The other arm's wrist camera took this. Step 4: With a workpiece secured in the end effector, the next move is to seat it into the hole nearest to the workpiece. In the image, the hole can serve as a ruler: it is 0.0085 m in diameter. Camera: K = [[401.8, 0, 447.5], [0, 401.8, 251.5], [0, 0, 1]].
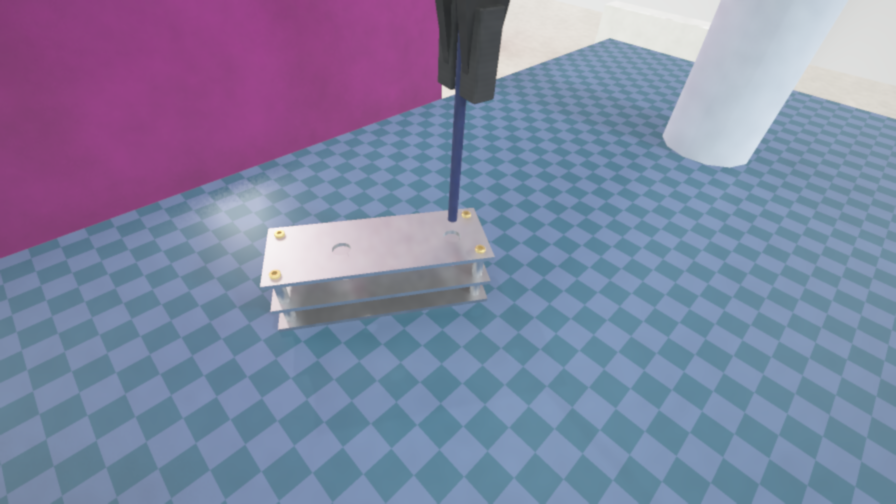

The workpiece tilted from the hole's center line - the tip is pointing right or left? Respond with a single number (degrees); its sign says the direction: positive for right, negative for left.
0
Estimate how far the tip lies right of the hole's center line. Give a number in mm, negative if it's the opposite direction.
-0.3
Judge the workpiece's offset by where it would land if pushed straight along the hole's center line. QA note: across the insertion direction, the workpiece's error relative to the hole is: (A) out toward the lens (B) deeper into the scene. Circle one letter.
B
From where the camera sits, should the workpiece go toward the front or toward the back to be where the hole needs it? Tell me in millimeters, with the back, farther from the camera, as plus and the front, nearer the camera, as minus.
-1.7 mm
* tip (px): [452, 219]
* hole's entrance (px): [451, 236]
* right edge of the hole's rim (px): [460, 236]
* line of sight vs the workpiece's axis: 51°
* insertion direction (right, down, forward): [-0.04, 0.72, 0.69]
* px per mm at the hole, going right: 2.1
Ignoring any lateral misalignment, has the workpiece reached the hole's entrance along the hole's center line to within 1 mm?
no
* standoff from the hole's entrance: 9.1 mm
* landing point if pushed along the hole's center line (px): [451, 233]
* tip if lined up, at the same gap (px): [452, 221]
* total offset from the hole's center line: 1.8 mm
